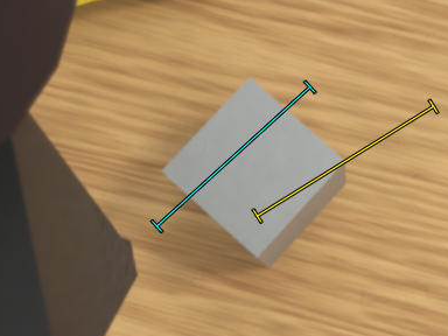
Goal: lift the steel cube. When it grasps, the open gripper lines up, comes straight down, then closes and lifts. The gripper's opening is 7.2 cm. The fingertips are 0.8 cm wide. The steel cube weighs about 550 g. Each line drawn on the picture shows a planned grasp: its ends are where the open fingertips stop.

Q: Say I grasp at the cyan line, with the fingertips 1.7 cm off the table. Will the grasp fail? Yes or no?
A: No
